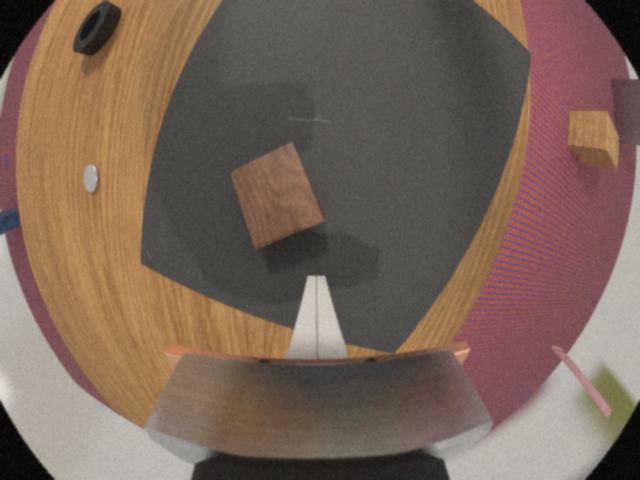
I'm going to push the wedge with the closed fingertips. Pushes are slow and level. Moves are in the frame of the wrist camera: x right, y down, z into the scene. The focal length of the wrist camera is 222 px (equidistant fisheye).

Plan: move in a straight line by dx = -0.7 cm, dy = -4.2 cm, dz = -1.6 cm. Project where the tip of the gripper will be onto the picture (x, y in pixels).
(303, 210)

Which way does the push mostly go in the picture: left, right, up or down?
up

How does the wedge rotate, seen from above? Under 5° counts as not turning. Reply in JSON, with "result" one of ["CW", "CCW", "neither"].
{"result": "CCW"}

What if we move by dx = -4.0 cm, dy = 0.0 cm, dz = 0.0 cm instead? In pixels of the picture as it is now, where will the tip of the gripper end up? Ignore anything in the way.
(255, 277)
